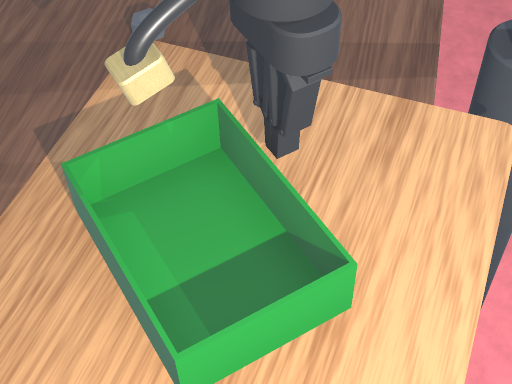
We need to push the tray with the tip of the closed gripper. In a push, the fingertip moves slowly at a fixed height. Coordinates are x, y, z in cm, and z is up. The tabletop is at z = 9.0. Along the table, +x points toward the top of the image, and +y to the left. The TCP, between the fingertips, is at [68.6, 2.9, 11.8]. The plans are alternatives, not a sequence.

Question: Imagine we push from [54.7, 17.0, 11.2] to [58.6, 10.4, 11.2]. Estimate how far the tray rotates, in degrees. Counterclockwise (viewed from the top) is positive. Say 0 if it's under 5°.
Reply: 0

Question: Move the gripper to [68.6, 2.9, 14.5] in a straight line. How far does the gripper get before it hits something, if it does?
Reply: All the way

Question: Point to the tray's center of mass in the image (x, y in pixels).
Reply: [203, 241]

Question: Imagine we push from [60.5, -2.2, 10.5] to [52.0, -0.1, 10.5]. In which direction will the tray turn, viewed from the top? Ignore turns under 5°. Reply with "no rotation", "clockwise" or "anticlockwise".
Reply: clockwise

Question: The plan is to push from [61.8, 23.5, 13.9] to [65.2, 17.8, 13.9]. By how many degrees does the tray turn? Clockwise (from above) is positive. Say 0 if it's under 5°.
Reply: 14

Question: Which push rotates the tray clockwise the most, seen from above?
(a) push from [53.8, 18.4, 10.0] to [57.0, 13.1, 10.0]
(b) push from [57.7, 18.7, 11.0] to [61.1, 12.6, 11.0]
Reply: (b)

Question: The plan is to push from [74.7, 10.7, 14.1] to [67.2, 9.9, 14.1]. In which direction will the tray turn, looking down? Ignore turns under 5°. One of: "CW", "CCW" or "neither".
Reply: neither

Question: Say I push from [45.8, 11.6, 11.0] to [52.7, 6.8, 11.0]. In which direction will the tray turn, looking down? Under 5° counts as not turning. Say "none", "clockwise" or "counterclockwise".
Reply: counterclockwise

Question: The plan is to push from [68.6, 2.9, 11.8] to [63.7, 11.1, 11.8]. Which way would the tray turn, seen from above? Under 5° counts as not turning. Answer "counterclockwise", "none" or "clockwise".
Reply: counterclockwise
